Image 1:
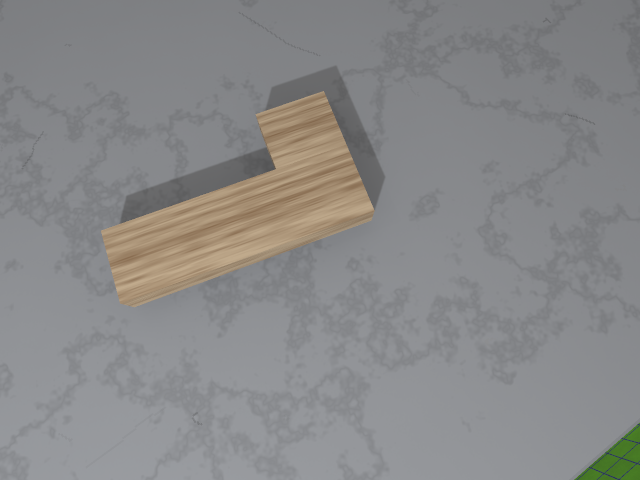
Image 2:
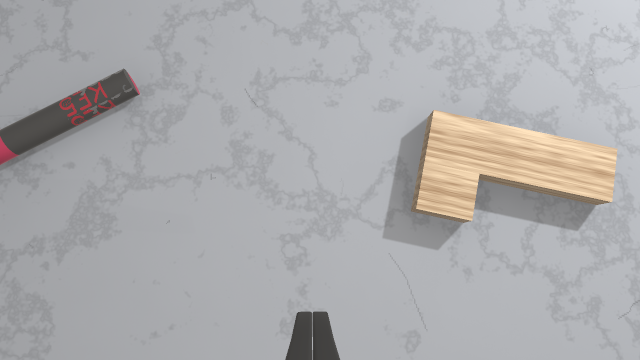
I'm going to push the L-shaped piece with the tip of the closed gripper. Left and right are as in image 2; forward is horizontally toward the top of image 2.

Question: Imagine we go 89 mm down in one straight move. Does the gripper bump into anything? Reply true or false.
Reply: true
